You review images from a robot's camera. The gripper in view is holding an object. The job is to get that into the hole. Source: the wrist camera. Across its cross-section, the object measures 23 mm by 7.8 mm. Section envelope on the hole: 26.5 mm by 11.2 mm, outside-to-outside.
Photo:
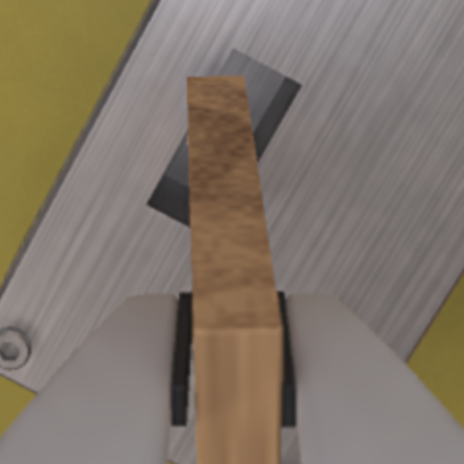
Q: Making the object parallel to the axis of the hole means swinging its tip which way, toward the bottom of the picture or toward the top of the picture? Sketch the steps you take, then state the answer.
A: Tip at (216, 152)
50 mm back along its center line: (232, 352)
If it were straight, that would be at (213, 283)
The difference has a component of 71.0 px toward the bottom of the picture
At about 9.28 px/mm, that's 71.0 / 9.28 = 7.7 mm
Its rear end leans asin(7.7 / 50) = 9° that way, so its tip points toward the top of the picture
Answer: down
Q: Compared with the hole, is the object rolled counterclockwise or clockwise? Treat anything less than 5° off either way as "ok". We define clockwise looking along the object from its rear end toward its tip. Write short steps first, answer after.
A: Across its tip, its midline runs from (188, 153) to (244, 151)
Matched to the hole, that would run from (191, 140) to (240, 164)
So it's rolled about 29° counterclockwise
Answer: counterclockwise
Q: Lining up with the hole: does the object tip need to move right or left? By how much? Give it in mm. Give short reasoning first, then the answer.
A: Tip at (216, 152), hole at (223, 145)
Gap along the axis ≈ 6.2 mm
Pushed straight in, it lands at (216, 141)
Its miss has a component of 6.4 px left
Scale that way ≈ 6.97 px/mm
Offset = 6.4 / 6.97 = 0.9 mm
Answer: 0.9 mm right
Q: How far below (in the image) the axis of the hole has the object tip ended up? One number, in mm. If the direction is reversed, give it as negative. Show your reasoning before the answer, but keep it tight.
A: Tip at (216, 152), hole at (223, 145)
Gap along the axis ≈ 6.2 mm
Pushed straight in, it lands at (216, 141)
Its miss has a component of 4.4 px toward the top of the picture
Scale that way ≈ 6.73 px/mm
Offset = 4.4 / 6.73 = 0.7 mm
Answer: -0.7
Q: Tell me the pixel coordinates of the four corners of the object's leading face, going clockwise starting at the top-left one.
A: (186, 75), (243, 74), (244, 225), (190, 227)
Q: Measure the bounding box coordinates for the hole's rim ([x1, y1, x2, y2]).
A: [145, 47, 302, 240]
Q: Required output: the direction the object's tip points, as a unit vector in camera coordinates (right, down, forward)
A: [0.02, -0.37, 0.93]
